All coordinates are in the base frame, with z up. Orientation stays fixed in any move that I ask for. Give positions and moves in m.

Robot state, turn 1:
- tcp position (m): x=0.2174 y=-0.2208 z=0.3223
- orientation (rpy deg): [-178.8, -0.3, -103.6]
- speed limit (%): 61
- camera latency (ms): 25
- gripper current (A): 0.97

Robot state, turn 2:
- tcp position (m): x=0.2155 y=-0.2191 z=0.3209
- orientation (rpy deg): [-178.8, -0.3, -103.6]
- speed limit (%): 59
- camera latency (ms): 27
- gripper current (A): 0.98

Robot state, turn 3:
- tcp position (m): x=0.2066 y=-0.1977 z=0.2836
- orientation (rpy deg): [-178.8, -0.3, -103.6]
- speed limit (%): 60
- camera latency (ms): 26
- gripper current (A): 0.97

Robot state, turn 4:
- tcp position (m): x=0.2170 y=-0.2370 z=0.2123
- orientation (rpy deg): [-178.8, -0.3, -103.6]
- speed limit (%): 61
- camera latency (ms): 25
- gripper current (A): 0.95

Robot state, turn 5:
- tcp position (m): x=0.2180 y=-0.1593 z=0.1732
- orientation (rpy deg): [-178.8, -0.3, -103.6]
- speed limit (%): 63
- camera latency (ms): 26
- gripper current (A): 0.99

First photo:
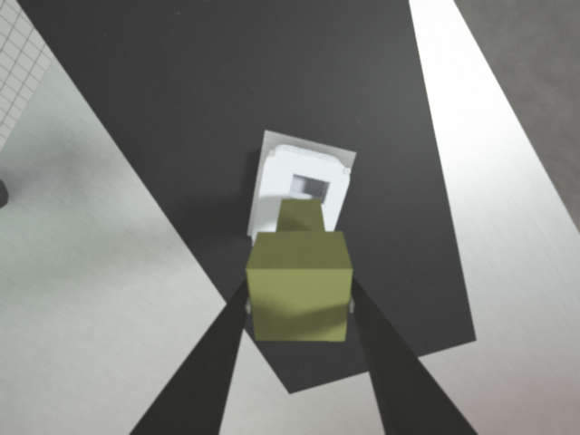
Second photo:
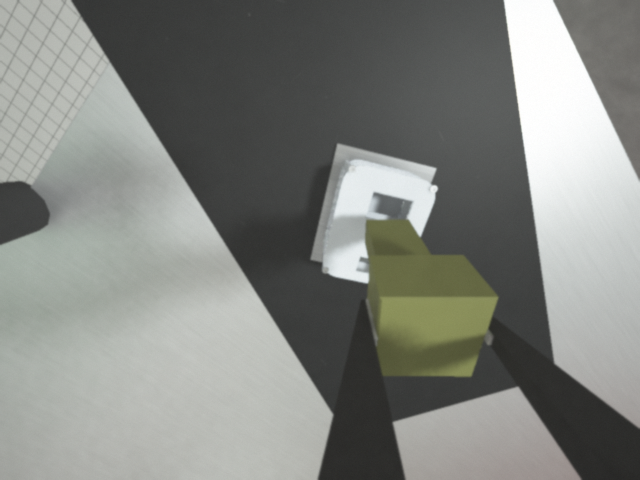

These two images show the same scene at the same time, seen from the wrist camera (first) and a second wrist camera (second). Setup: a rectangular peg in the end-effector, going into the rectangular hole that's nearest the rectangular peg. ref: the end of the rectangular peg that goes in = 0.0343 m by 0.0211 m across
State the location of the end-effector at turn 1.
x=0.2174 y=-0.2208 z=0.3223
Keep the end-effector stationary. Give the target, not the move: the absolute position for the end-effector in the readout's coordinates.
x=0.2180 y=-0.1593 z=0.1732
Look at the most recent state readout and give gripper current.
0.99 A
